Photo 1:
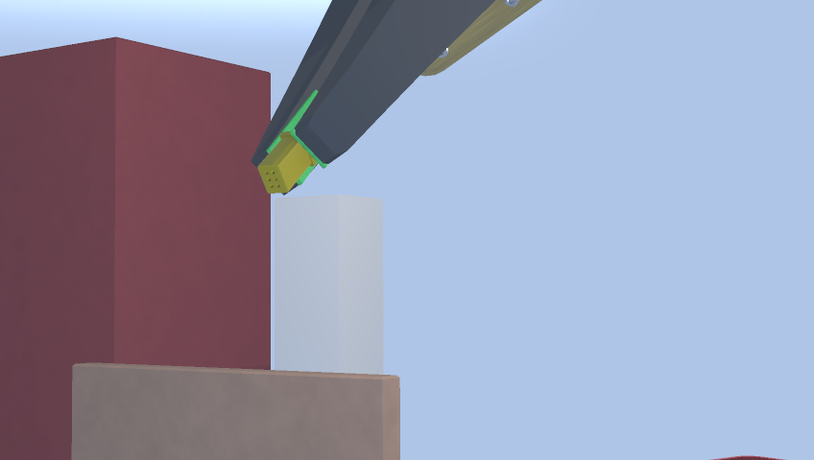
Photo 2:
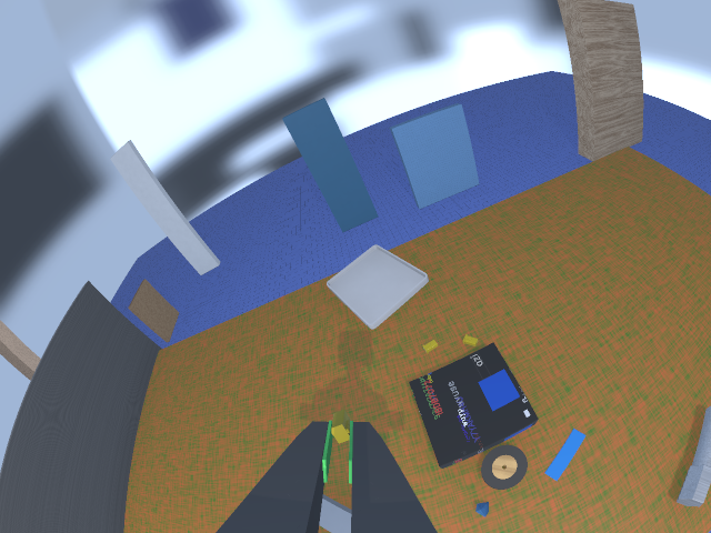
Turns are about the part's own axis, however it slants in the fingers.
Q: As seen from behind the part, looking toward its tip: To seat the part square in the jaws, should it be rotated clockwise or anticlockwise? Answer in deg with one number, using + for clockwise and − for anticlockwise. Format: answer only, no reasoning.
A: 27
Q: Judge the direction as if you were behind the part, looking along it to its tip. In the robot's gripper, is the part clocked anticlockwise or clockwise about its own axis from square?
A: Anticlockwise
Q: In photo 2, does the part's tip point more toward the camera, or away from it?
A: Away
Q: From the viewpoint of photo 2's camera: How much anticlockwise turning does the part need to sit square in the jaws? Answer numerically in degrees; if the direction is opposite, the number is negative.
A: -27
